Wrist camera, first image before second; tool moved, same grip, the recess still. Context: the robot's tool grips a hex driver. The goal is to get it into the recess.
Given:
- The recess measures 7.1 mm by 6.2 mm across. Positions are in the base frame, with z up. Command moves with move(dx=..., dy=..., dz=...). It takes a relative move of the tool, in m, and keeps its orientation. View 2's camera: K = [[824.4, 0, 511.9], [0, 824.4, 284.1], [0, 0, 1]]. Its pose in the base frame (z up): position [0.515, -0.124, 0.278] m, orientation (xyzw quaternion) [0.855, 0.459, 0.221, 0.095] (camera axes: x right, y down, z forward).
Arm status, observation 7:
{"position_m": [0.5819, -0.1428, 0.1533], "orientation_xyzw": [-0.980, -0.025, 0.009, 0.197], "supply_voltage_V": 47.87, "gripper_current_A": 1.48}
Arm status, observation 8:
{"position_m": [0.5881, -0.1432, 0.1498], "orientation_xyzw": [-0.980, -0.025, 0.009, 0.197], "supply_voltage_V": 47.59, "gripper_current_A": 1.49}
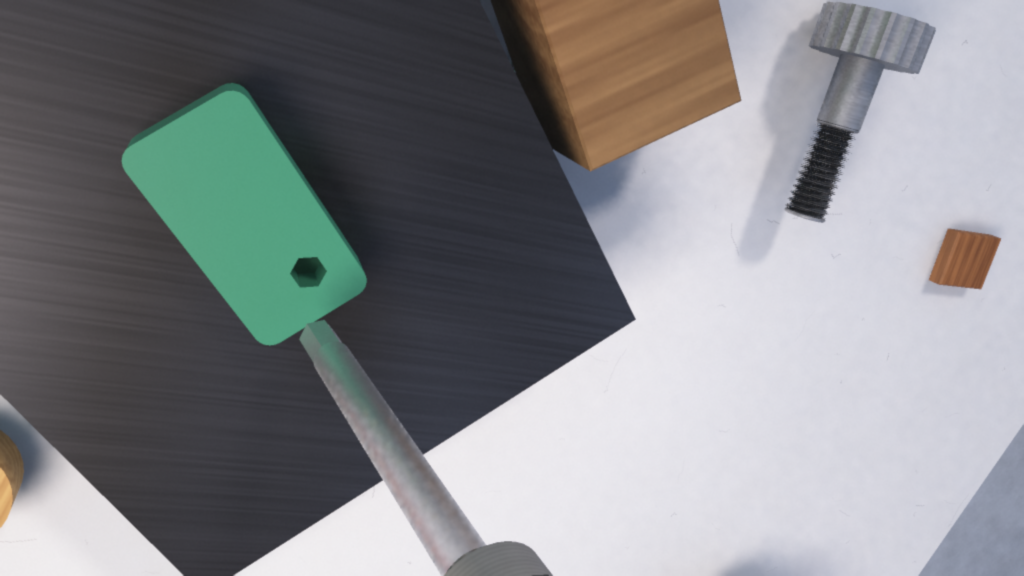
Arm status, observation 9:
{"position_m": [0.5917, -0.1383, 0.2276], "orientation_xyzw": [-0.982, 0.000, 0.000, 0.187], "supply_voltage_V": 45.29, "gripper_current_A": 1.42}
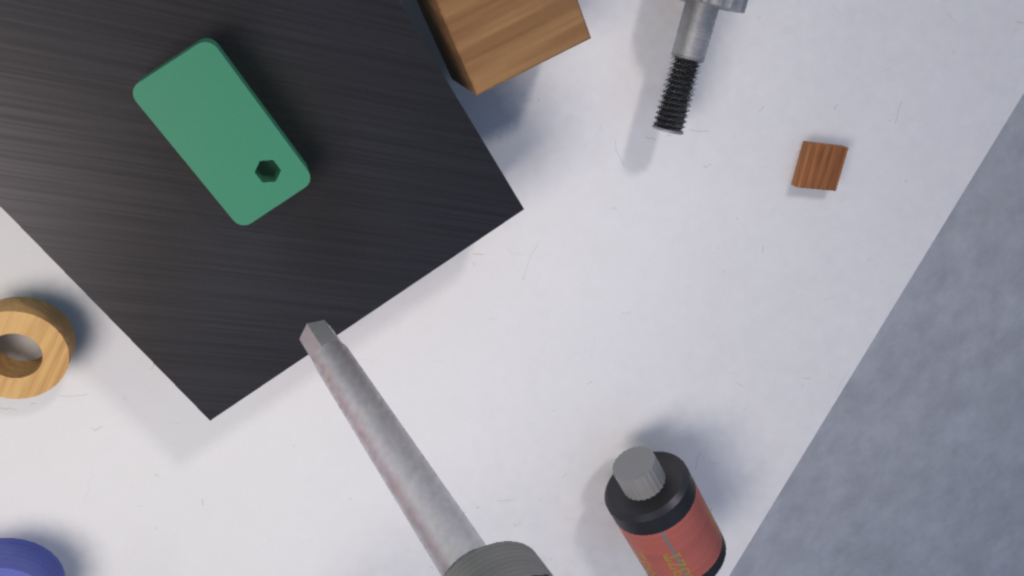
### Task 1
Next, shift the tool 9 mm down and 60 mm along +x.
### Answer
move(dx=0.0600, dy=0.0000, dz=-0.0090)
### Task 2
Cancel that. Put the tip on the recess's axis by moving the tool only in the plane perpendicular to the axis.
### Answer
move(dx=-0.0116, dy=0.0005, dz=0.0000)
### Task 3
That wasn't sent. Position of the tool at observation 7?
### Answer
[0.5819, -0.1428, 0.1533]
